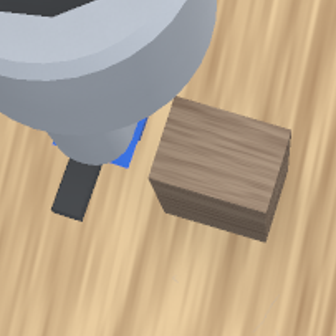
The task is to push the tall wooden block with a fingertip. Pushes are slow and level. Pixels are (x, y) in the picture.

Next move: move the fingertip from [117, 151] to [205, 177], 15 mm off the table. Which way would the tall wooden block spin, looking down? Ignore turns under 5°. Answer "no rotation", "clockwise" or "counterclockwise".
no rotation
